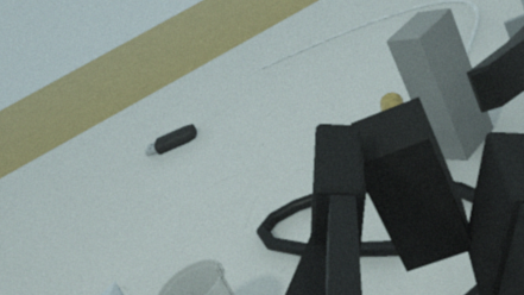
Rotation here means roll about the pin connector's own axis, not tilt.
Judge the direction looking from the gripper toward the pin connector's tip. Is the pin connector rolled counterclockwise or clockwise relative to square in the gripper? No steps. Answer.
Counterclockwise
